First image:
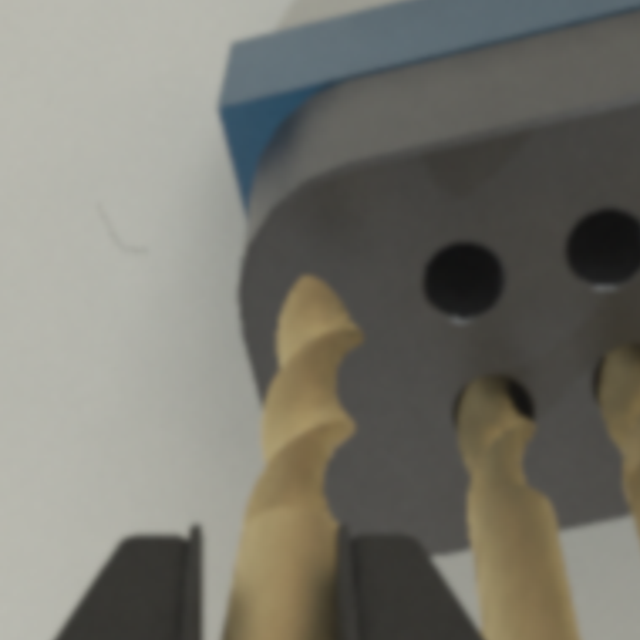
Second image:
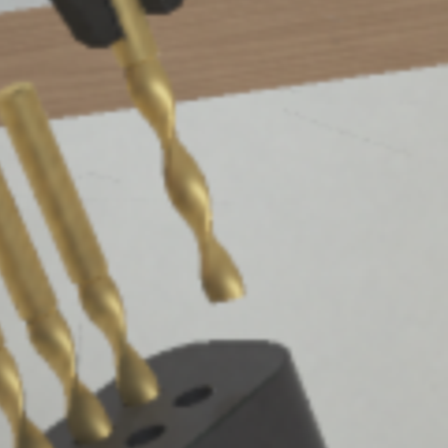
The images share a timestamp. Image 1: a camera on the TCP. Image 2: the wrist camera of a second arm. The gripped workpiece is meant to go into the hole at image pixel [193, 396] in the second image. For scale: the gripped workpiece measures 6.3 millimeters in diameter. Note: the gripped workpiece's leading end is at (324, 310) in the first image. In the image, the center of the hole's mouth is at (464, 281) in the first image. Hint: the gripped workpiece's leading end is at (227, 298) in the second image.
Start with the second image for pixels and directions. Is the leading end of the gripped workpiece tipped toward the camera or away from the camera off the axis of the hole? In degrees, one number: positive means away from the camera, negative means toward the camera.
-3
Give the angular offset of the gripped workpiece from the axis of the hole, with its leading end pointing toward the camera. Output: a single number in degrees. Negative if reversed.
+3
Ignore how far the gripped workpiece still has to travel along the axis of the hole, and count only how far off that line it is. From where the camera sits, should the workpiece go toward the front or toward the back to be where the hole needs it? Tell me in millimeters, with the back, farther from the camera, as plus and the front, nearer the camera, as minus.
-3.8 mm
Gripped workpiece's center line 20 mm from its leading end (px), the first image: (309, 421)
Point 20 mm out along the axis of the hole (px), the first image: (478, 371)
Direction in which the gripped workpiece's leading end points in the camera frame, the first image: [0.07, -0.45, 0.89]
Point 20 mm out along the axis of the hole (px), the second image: (145, 280)
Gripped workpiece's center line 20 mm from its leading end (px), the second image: (182, 177)
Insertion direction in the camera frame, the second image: [0.32, 0.86, 0.40]
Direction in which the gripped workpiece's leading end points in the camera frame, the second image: [0.32, 0.88, 0.35]
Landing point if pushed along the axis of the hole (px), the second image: (253, 363)
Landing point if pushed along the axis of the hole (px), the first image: (325, 263)
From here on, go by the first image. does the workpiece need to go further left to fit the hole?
no
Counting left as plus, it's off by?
10.9 mm
